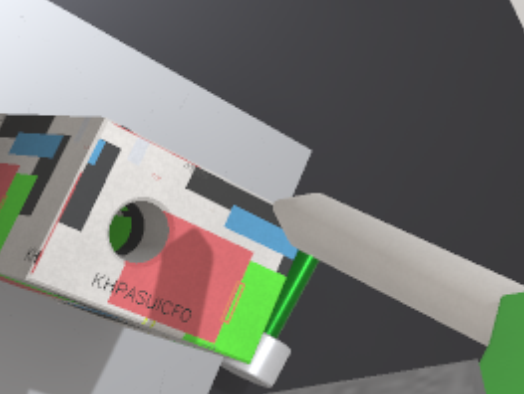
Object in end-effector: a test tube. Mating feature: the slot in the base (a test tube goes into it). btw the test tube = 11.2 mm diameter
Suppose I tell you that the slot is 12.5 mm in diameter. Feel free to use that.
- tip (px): x=278, y=206
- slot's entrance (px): x=141, y=232
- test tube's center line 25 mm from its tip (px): x=360, y=245
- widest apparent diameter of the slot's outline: 64 px
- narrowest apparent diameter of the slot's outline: 58 px
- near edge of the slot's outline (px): x=111, y=228
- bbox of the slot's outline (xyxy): [110, 201, 170, 263]
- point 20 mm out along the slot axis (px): x=192, y=241
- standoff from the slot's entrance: 24.5 mm
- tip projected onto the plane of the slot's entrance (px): x=213, y=198
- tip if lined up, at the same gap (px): x=205, y=243
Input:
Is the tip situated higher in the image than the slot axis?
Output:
yes
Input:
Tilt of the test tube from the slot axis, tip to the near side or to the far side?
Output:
near side
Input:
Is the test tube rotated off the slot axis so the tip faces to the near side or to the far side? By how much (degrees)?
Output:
near side, 6 degrees
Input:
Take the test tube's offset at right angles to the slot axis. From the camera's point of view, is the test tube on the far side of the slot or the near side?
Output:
The far side
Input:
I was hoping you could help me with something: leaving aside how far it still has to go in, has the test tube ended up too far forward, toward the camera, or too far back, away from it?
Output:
back
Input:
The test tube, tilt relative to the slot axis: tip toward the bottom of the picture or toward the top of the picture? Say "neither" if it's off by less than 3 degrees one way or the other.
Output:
up
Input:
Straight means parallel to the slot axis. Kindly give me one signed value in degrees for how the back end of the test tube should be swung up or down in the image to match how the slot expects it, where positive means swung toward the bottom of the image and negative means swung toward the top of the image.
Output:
-12°
